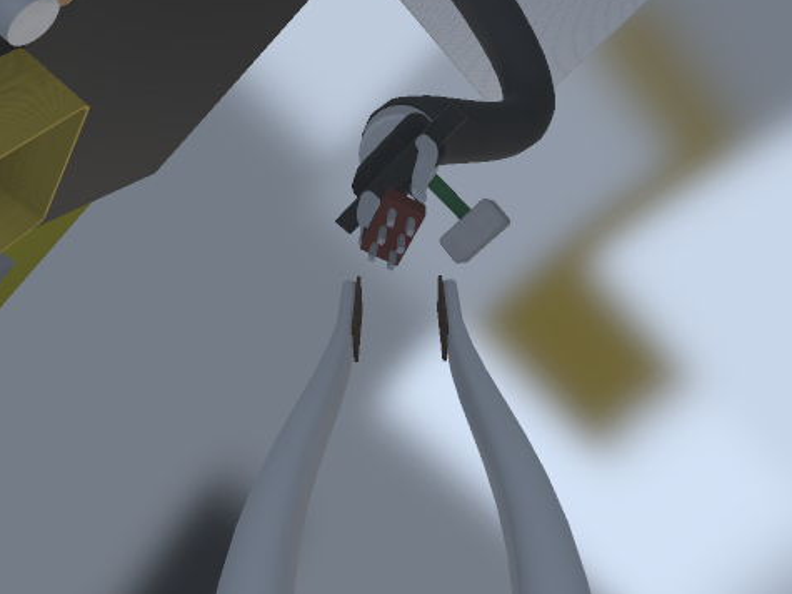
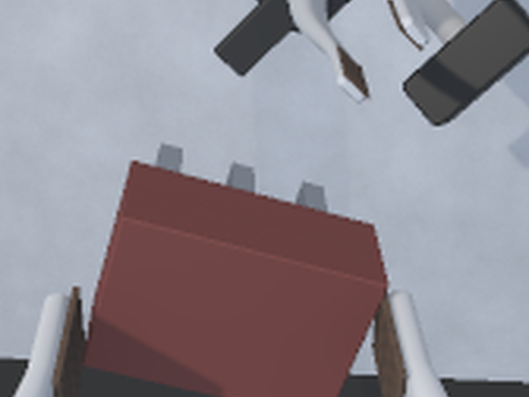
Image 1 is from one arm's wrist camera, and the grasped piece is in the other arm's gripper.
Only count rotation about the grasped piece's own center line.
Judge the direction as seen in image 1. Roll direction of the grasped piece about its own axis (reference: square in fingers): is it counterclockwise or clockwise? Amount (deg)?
17° counterclockwise

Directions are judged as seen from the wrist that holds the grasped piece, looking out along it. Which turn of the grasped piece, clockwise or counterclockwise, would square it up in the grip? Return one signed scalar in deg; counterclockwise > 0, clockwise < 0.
+17
